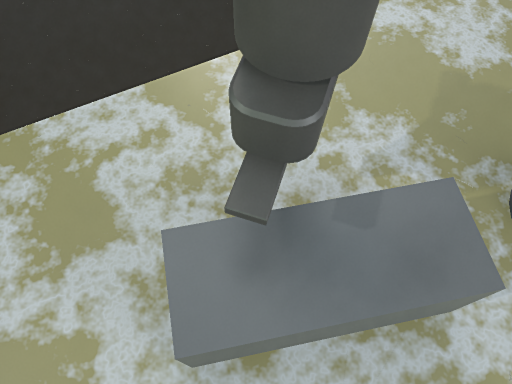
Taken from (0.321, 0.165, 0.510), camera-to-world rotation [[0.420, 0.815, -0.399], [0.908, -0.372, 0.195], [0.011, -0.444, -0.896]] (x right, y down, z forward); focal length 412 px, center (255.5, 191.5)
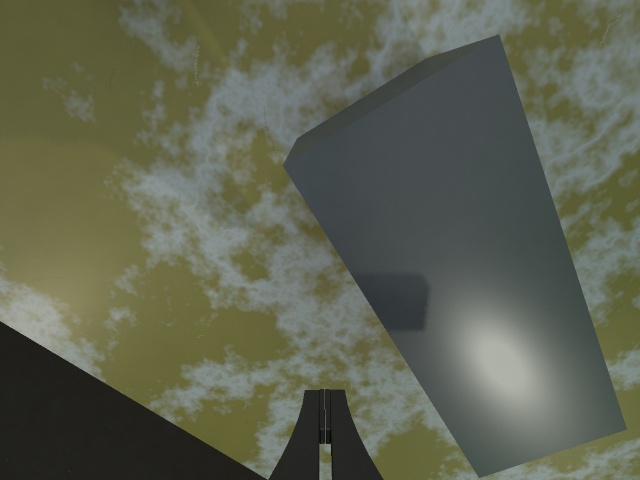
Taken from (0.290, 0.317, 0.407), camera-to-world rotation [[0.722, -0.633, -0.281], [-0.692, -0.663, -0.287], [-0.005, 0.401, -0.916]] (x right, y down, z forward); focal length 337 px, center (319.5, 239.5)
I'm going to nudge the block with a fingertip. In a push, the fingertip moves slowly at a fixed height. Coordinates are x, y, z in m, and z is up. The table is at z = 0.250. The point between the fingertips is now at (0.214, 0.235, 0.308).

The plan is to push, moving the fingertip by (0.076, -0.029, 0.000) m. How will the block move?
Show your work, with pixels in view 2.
The push goes from (324, 395) to (530, 332).
In view 2, it goes mostly right.
The center of mass is at (453, 276). Projected to the push's height, it's at (480, 313).
The push's line passes below the center of mass.
Pushing right, below the center of mass, turns it counterclockwise.
Answer: It slides, and turns counterclockwise by about 30° (seen from above).
